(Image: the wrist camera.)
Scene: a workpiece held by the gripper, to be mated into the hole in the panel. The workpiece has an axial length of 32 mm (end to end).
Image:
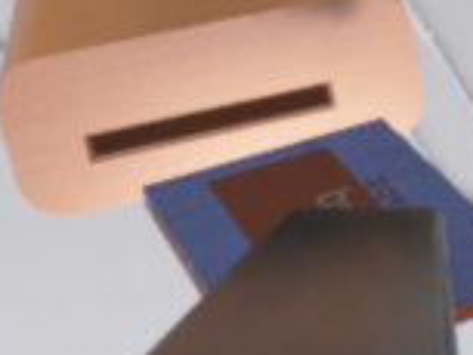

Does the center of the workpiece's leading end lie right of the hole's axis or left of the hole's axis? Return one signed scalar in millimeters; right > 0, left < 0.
+4.7
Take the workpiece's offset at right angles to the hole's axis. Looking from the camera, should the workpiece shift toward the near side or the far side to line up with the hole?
Far side
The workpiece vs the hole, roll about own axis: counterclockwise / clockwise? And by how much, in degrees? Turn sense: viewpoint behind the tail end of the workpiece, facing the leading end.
Clockwise, 5°
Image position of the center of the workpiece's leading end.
(268, 158)
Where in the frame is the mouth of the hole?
(213, 121)
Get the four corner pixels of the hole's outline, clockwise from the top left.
(88, 138), (327, 85), (331, 105), (94, 159)
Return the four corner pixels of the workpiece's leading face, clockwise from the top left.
(141, 185), (381, 116), (382, 134), (144, 204)
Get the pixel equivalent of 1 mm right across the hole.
10.0
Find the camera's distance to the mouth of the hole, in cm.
14.4 cm
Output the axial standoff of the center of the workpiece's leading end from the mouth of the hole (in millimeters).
12.7 mm
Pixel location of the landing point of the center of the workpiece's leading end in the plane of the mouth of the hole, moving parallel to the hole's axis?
(257, 101)
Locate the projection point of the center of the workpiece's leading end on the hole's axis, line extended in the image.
(220, 181)
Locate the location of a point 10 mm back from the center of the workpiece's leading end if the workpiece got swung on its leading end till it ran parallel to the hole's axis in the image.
(278, 211)
